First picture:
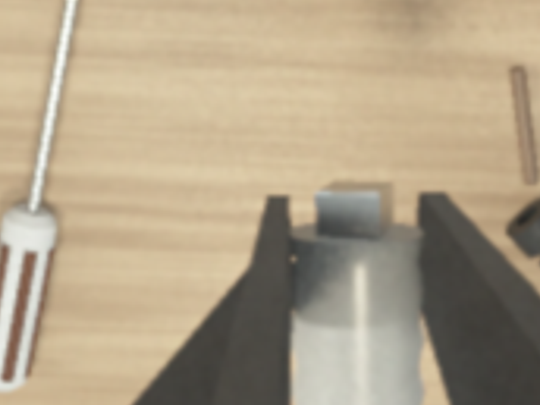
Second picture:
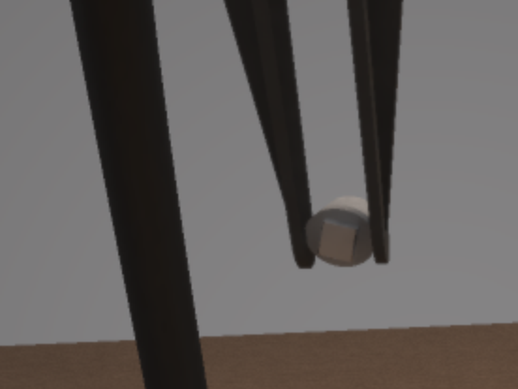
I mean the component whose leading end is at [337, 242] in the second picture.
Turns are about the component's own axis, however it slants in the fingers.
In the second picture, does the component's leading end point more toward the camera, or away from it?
toward
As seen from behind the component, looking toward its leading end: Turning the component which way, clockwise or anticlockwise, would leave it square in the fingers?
clockwise
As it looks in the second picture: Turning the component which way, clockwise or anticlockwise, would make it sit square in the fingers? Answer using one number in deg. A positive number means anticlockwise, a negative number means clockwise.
17
